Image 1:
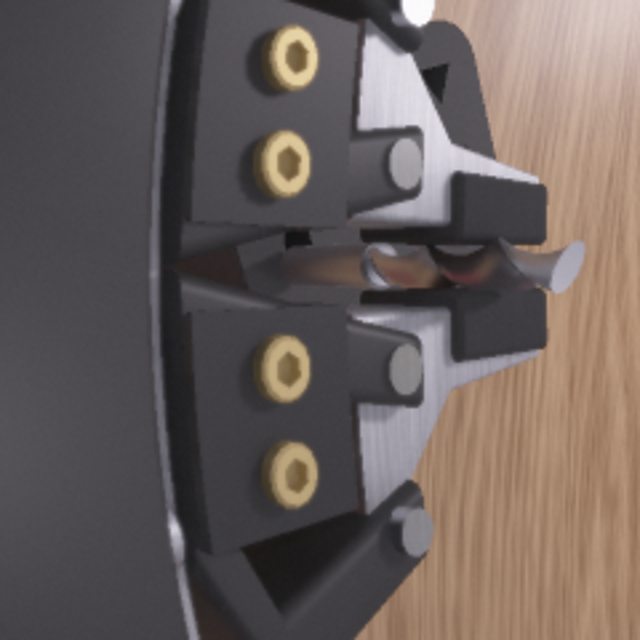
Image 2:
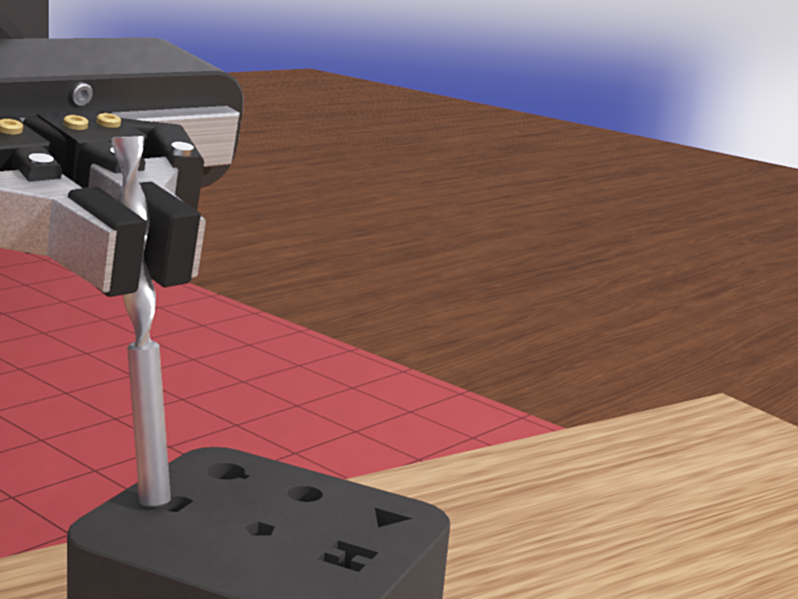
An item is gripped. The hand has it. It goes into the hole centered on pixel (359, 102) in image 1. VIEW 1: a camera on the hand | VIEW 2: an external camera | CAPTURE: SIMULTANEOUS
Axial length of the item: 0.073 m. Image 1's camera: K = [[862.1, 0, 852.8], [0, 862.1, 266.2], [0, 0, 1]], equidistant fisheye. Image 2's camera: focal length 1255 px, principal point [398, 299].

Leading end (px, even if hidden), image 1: [295, 265]
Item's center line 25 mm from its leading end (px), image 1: [358, 266]
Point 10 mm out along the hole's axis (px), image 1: [393, 94]
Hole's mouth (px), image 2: [305, 493]
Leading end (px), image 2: [155, 503]
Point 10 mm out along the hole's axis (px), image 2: [308, 450]
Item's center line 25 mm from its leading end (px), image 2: [145, 381]
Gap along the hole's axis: 1 mm
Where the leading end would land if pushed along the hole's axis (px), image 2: [155, 506]
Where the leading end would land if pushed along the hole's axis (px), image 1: [293, 265]
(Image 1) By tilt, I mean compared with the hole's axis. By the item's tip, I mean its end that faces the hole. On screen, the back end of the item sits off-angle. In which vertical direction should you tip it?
Down
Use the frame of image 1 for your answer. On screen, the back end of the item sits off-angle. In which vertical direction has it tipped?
Up
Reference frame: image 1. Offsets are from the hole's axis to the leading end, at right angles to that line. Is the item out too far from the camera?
No
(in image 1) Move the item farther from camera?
Yes
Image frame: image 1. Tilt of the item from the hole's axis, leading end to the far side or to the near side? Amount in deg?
10° to the far side
